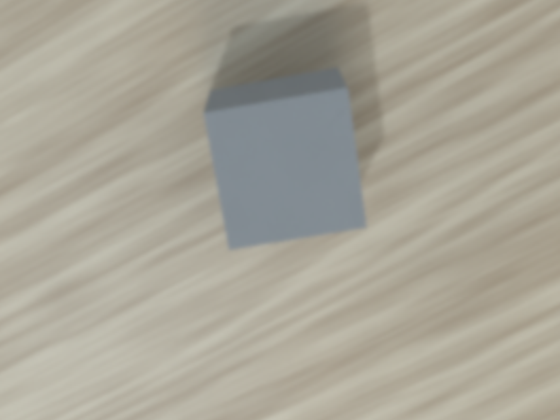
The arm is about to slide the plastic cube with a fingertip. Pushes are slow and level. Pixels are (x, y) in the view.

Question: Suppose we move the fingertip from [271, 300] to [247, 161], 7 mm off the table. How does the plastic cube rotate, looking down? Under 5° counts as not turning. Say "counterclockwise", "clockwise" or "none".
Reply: clockwise
